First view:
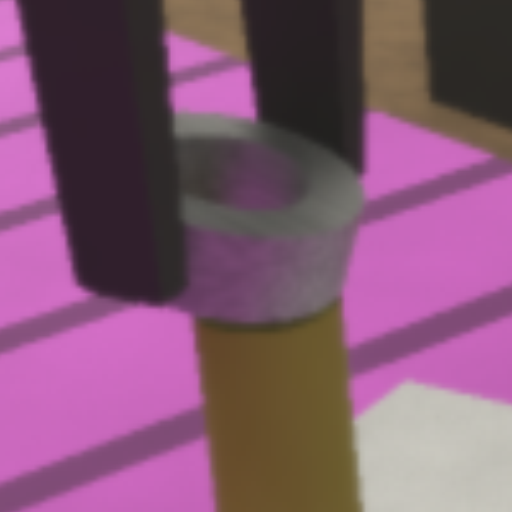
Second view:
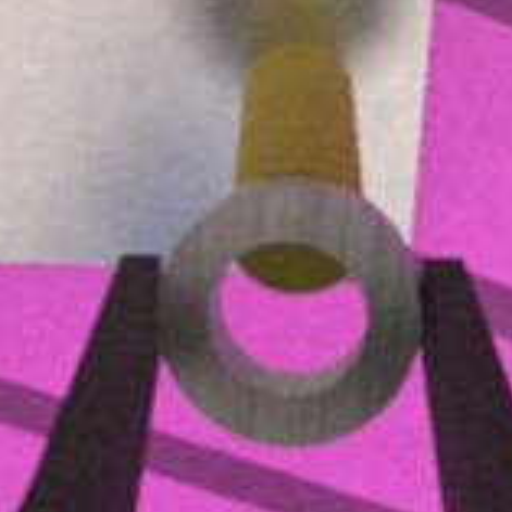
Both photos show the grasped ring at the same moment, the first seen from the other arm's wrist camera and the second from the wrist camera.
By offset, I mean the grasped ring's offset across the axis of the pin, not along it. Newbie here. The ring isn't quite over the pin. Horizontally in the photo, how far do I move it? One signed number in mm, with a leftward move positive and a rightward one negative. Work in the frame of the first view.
-5.6 mm
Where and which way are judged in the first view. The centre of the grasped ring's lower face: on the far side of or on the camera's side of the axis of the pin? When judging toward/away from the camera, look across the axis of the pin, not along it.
far side
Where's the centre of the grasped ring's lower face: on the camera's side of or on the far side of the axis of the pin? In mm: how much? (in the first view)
far side, 4.8 mm
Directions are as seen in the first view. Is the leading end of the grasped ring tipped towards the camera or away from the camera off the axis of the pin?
away
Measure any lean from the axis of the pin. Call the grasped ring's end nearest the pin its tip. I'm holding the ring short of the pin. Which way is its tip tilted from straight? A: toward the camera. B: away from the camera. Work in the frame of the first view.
B
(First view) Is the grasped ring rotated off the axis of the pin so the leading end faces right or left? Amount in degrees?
left, 17°
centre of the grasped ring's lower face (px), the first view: (215, 253)
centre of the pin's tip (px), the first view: (266, 300)
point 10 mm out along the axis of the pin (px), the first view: (257, 226)
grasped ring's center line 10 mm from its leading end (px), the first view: (229, 183)
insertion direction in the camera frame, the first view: [0.09, 0.94, 0.32]
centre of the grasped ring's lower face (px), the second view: (295, 300)
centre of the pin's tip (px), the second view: (298, 233)
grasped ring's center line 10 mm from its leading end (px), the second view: (288, 317)
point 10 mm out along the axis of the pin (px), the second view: (298, 268)
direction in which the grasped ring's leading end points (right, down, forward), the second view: [0.10, -0.19, 0.98]
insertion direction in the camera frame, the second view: [0.01, -0.47, 0.89]
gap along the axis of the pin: 5.1 mm
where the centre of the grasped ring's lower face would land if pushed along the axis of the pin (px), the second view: (295, 281)
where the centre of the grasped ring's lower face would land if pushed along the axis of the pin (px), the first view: (219, 291)
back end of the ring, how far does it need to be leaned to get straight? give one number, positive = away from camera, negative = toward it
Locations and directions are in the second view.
+17°
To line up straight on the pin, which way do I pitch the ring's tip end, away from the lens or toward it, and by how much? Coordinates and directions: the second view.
Toward the lens, 17°
